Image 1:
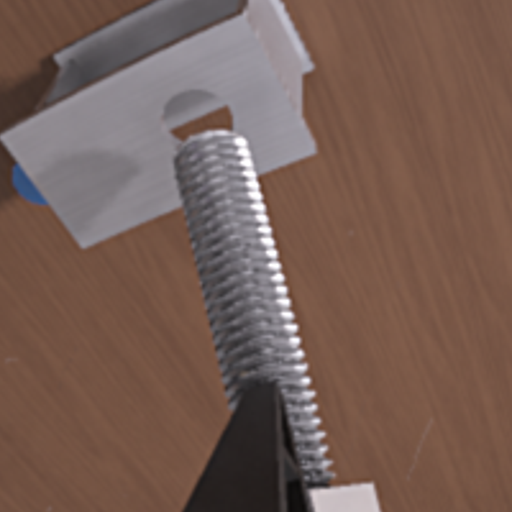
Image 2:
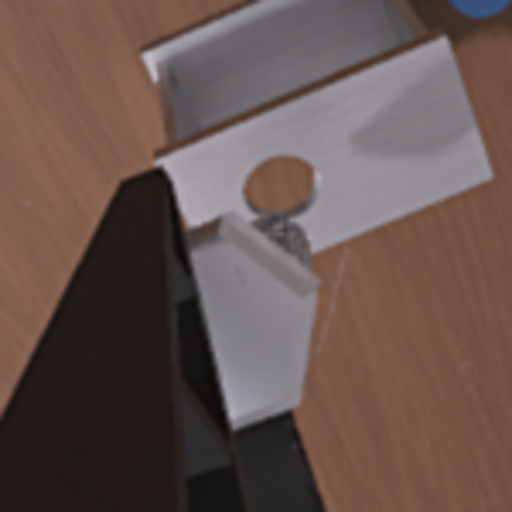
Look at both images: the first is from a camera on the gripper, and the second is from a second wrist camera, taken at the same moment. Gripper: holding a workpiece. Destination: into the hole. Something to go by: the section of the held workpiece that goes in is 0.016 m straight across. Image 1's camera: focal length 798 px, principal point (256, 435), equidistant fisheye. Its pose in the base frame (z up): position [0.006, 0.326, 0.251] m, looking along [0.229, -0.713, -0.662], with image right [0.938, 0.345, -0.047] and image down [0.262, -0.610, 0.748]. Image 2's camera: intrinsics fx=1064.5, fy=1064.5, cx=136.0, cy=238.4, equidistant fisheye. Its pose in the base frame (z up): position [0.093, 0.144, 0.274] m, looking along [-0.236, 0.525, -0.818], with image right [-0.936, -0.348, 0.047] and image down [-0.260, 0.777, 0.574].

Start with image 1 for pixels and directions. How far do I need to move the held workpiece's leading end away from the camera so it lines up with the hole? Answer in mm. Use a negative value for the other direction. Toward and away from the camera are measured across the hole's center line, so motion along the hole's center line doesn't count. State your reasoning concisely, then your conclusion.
Image 1: leading end at (209, 150), hole at (196, 122)
Image 2: leading end at (272, 252), hole at (281, 188)
Let g be the gap along the axis, d the offset away from image 1's camera, and s the offset to the right in image 1
s ≈ 3.9 mm
In image 1 it looks 5.2 mm out along the axis: 0.45 g + 0.89 d - 0.02 s = 5.2
In image 2 it looks 11.6 mm out along the axis: 0.56 g - 0.71 d - 0.44 s = 11.6
Solving: g = 19.1 mm, d = -3.7 mm
So: +3.7

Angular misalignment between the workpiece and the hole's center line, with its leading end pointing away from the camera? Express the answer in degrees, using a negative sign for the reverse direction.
-25

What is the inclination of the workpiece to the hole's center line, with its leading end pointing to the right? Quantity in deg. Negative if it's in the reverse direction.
-21

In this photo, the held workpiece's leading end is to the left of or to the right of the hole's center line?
Right
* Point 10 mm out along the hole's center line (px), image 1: (191, 142)
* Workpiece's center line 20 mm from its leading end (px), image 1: (229, 234)
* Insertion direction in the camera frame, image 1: [0.05, -0.75, 0.66]
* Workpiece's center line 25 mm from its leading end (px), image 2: (259, 269)
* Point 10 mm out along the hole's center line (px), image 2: (289, 215)
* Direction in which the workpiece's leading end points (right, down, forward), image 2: [0.22, -0.11, 0.97]
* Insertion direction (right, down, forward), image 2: [-0.05, -0.57, 0.82]
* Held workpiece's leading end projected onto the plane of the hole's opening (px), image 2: (259, 200)
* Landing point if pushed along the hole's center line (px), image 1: (217, 111)
